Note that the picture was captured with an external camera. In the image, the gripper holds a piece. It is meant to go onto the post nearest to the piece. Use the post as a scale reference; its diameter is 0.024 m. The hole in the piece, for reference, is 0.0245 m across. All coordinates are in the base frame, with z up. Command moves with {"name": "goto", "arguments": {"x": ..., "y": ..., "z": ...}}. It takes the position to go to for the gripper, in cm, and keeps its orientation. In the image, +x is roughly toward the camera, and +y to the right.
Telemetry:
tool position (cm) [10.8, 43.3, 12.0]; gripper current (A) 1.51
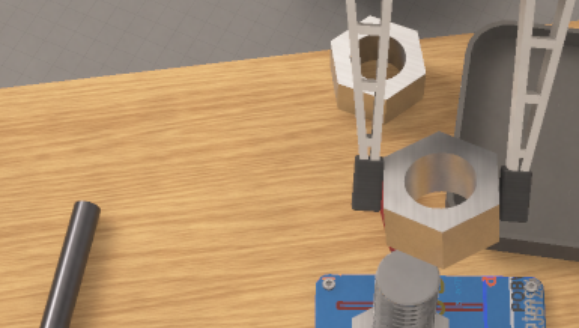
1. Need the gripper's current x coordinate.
10.8 cm

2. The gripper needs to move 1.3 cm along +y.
{"name": "goto", "arguments": {"x": 10.8, "y": 44.6, "z": 12.0}}

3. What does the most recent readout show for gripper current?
1.51 A
